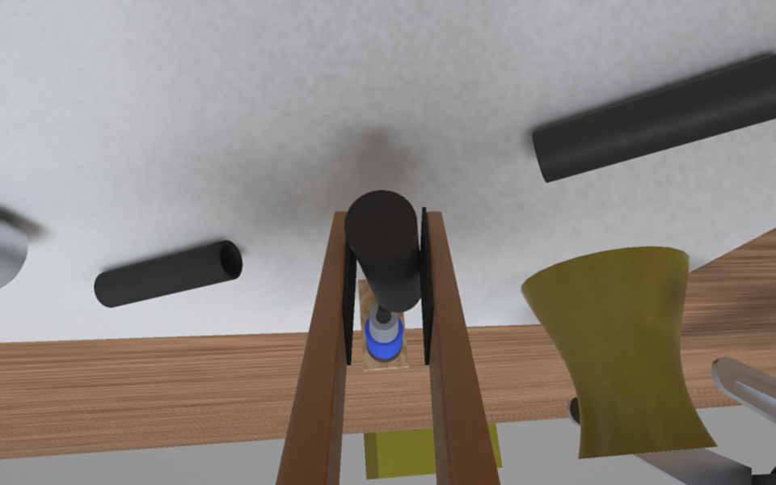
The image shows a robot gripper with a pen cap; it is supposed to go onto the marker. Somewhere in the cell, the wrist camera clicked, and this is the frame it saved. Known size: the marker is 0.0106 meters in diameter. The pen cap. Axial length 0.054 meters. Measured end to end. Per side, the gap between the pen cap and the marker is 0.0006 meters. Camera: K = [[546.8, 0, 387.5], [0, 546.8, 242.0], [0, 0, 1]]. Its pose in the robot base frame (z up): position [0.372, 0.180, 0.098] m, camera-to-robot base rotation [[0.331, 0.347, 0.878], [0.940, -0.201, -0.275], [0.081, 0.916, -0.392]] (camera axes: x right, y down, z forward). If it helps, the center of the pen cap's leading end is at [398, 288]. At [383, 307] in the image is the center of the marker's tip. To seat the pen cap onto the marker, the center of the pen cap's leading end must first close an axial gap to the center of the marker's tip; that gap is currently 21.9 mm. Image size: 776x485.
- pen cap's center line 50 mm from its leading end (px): [382, 230]
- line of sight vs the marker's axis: 16°
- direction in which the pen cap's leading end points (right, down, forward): [0.08, 0.31, 0.95]
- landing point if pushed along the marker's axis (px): [396, 310]
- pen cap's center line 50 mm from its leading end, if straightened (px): [402, 207]
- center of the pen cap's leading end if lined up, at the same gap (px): [382, 284]

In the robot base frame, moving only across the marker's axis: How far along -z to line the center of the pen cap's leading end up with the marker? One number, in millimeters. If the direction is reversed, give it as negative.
1.4

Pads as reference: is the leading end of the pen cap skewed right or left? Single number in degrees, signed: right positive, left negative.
5

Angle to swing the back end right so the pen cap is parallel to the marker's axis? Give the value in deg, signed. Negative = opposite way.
4

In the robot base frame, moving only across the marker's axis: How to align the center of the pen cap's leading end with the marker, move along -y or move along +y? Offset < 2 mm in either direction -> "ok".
-y

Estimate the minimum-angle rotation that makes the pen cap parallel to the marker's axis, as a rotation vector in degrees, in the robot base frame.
[-2, -5, -5]

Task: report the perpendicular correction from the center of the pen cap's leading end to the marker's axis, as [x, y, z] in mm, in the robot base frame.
[-1.4, -3.9, -1.4]

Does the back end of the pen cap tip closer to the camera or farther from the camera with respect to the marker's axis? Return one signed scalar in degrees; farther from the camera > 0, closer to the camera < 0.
-5

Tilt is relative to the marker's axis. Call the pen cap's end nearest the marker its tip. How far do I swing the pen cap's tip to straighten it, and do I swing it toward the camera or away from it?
5°, toward the camera

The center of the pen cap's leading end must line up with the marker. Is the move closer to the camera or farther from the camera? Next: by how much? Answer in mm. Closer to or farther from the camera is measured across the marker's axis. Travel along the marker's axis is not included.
farther, 1.0 mm

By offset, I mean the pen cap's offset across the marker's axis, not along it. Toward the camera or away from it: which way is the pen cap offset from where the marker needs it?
Toward

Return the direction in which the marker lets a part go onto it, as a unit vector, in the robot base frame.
[0.94, -0.33, 0.00]
